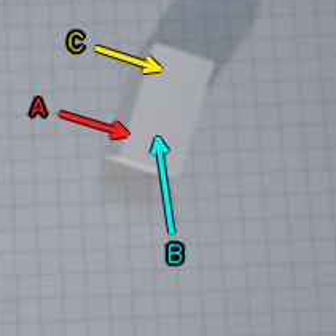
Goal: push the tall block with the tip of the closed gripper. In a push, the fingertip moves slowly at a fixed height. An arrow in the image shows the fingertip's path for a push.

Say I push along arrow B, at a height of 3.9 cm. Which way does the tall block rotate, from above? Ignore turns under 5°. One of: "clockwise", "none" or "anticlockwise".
none
